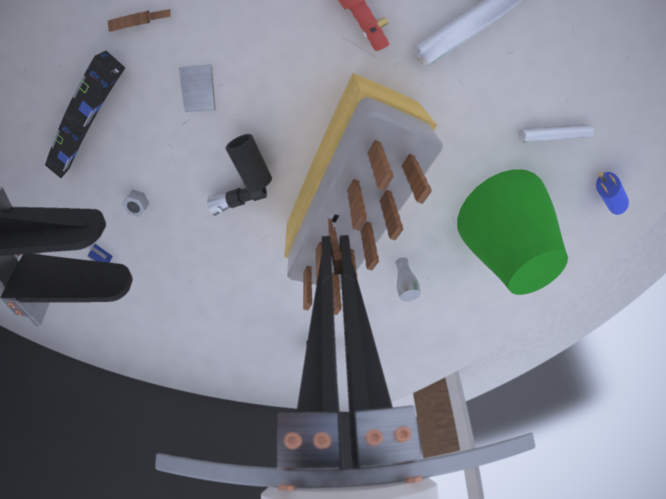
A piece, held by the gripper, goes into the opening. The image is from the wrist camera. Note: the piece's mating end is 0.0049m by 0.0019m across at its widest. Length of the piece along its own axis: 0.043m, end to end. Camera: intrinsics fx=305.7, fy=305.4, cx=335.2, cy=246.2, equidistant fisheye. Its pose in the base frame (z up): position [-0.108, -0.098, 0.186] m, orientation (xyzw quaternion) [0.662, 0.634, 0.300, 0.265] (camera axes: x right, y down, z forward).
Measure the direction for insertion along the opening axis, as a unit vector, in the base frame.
[0.00, 0.00, -1.00]
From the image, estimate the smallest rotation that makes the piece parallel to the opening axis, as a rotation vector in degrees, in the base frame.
[3, 17, 0]
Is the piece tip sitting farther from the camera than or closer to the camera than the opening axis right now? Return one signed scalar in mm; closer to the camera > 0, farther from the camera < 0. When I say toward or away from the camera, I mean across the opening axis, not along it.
2.3
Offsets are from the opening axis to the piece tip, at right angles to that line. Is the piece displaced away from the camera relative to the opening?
No
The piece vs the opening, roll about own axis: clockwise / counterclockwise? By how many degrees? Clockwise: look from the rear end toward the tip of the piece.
Hard to tell from this view: probably between 9.0° counterclockwise and 45.0° counterclockwise. A closer look or another angle would help.
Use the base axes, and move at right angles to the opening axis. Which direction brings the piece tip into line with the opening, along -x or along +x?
+x
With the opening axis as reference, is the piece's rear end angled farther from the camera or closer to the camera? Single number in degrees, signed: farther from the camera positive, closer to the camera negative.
-16.8
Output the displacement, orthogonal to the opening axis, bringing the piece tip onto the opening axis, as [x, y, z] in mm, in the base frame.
[2.2, 3.2, 0.0]
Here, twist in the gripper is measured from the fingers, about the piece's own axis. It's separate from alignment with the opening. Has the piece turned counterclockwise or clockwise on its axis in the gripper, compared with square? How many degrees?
Unclear from this view: probably between 27.0° clockwise and 9.0° counterclockwise. A closer look or another angle would help.
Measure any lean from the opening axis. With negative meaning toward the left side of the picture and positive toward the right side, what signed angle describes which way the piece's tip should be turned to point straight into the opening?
+3.2°
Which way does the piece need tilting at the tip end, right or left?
Right
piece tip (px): (329, 222)
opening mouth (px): (335, 218)
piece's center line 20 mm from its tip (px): (333, 240)
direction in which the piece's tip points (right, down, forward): [-0.10, -0.50, 0.86]
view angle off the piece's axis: 25.8°
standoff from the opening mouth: 5.5 mm
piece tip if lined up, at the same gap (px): (335, 225)
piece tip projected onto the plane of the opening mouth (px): (329, 215)
